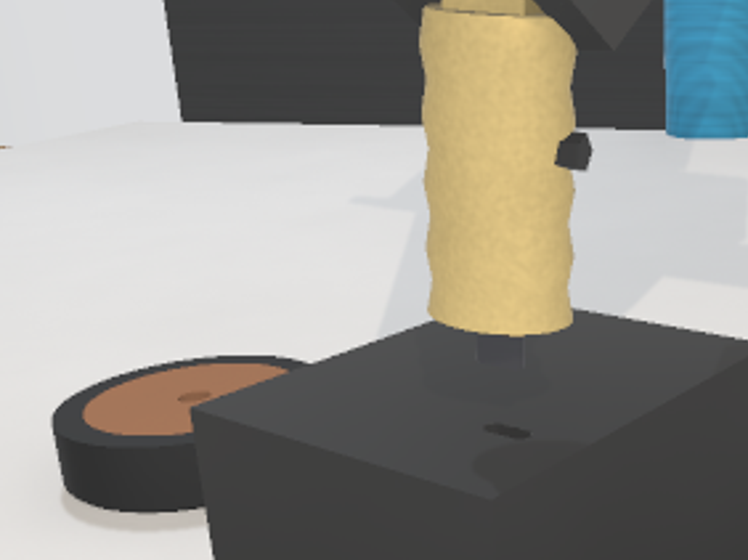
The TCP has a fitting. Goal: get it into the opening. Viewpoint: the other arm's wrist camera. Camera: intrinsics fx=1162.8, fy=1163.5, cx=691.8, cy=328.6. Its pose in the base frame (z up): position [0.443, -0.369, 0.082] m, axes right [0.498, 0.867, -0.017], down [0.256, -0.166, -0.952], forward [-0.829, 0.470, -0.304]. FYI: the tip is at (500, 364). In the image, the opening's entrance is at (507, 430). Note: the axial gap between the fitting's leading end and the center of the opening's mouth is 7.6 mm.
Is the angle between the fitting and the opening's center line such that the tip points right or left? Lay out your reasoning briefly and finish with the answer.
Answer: Tip at (500, 364)
30 mm back along its center line: (497, 71)
If it were straight, that would be at (479, 69)
The difference has a component of 18.0 px right
At about 10.61 px/mm, that's 18.0 / 10.61 = 1.7 mm
Its top leans asin(1.7 / 30) = 3° that way, so its tip points left
=> Left

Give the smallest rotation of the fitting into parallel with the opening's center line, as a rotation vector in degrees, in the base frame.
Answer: [2, -4, 0]

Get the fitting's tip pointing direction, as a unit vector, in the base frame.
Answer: [-0.07, -0.04, -1.00]

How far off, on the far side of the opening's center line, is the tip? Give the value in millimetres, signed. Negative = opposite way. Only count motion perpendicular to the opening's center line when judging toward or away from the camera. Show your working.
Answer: Tip at (500, 364), opening at (507, 430)
Gap along the axis ≈ 7.6 mm
Pushed straight in, it lands at (505, 432)
Its miss has a component of 1.1 px toward the camera
Scale that way ≈ 3.59 px/mm
Offset = 1.1 / 3.59 = 0.3 mm
=> -0.3

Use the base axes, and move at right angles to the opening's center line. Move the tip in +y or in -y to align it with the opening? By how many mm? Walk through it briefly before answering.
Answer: Move right ≈ 0.2 mm, along [0.34, 0.94, 0.00]
Move away from the camera ≈ 0.3 mm, along [-0.94, 0.34, 0.00]
y: 0.2 × 0.94 + 0.3 × 0.34 = 0.3 mm
=> 0.3 mm +y

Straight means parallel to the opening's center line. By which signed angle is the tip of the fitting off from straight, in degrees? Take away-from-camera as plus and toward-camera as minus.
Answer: +3°

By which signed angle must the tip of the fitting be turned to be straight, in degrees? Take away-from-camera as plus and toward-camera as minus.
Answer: -3°

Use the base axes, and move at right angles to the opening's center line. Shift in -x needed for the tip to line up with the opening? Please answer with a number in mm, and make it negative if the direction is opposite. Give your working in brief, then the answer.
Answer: Move right ≈ 0.2 mm, along [0.34, 0.94, 0.00]
Move away from the camera ≈ 0.3 mm, along [-0.94, 0.34, 0.00]
x: 0.2 × 0.34 + 0.3 × -0.94 = -0.2 mm
=> 0.2

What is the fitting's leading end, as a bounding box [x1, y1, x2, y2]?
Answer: [476, 358, 525, 370]

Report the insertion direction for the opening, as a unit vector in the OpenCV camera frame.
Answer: [0.02, 0.95, 0.30]

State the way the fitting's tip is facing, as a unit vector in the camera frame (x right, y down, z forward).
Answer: [-0.05, 0.94, 0.34]
